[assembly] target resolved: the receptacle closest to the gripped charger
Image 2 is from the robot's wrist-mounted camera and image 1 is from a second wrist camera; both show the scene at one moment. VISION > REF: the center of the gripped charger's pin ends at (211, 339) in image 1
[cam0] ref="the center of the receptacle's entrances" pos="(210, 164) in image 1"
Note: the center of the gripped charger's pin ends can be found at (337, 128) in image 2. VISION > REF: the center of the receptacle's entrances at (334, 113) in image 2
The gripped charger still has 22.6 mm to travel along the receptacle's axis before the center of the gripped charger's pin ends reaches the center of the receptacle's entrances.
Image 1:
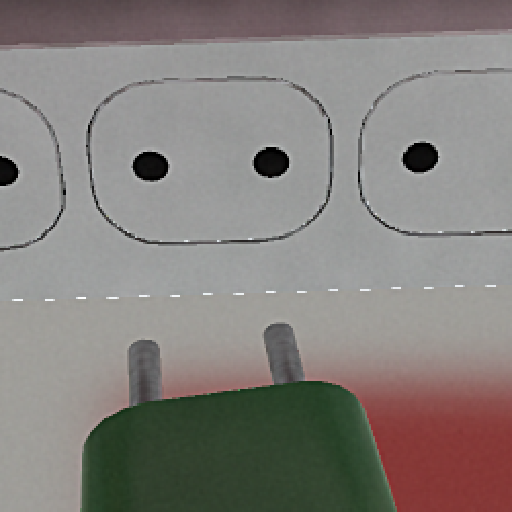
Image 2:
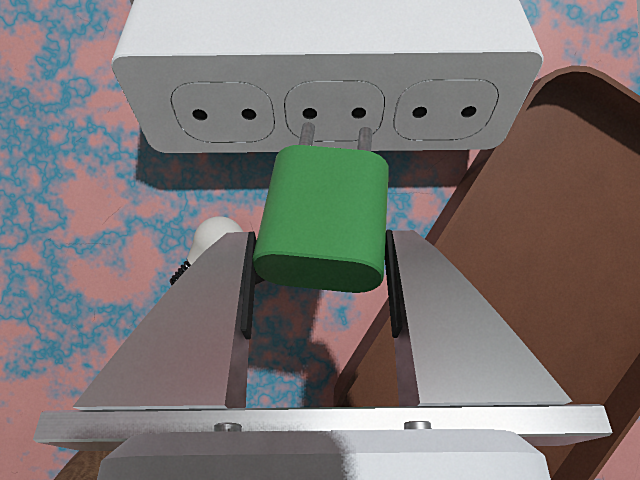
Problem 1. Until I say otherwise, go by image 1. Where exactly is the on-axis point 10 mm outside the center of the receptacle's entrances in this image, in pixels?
(209, 202)

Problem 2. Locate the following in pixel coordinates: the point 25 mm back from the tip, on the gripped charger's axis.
(234, 500)

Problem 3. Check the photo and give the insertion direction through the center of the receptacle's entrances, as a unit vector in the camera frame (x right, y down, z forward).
[-0.02, -0.41, 0.91]

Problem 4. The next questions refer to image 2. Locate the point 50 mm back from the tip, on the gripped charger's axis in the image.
(319, 258)

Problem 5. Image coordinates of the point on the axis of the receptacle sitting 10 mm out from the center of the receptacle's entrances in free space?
(335, 132)

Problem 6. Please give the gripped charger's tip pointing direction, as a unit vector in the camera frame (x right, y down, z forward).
[0.12, -0.85, 0.52]

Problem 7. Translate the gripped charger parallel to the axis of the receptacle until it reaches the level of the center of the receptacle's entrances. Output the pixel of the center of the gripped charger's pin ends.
(335, 82)

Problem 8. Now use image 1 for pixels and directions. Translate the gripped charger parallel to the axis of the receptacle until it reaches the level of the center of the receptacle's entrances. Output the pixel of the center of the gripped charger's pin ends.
(214, 238)

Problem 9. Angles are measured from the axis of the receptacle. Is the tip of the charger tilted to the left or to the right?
The tip is tilted to the left.

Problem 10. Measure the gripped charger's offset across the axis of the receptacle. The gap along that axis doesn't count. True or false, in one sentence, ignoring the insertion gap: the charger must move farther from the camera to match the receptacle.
False, it must not move farther from the camera.
